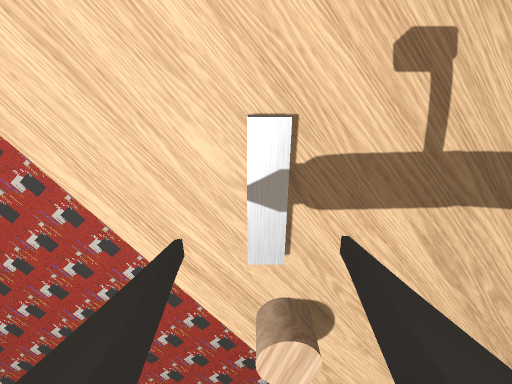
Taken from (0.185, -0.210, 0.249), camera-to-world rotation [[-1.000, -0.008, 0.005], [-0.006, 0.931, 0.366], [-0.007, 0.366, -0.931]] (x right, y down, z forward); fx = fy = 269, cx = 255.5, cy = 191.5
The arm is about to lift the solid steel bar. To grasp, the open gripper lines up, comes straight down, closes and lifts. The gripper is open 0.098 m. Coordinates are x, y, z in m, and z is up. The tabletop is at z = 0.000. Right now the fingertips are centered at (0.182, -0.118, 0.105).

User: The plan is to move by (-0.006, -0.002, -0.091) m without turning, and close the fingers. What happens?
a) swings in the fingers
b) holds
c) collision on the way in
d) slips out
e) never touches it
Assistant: b

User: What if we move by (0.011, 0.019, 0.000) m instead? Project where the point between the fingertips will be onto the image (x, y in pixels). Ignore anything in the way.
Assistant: (244, 270)

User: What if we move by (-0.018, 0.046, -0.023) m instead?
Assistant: (283, 280)

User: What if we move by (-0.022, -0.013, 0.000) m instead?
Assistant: (298, 227)

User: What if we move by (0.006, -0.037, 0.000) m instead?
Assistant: (252, 190)
